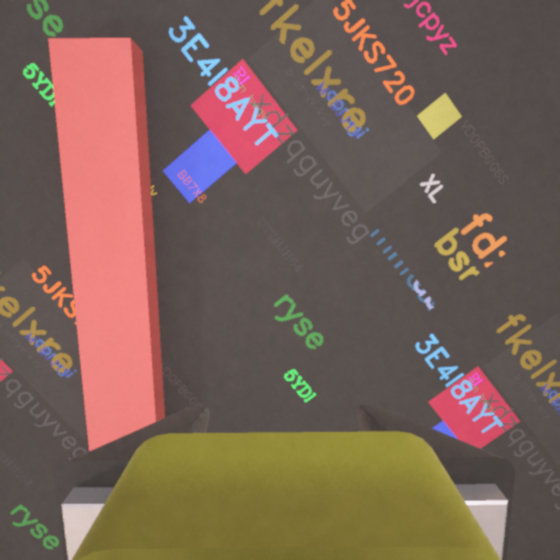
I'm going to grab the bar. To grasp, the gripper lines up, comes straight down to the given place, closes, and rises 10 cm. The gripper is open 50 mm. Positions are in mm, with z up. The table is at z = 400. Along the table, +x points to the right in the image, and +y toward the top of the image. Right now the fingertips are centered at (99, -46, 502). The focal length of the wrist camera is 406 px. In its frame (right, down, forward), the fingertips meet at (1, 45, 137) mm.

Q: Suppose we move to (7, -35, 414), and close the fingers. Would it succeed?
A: Yes.

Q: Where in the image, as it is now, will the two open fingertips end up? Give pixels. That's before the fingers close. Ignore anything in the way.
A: (69, 313) and (160, 312)

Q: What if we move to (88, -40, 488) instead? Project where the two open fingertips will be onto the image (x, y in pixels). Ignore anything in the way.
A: (185, 379) and (321, 378)

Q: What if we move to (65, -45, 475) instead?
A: (137, 376) and (262, 374)
